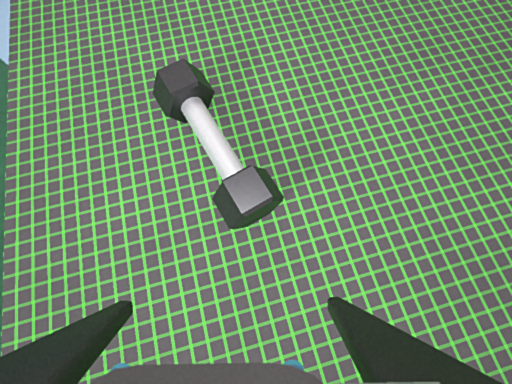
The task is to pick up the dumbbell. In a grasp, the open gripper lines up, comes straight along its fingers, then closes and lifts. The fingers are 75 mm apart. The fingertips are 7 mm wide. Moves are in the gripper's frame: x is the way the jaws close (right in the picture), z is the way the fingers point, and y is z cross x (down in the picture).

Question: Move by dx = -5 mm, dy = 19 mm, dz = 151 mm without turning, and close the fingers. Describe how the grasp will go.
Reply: The fingers miss it, and close on air.

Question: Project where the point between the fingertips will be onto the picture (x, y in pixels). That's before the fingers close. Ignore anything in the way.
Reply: [240, 239]
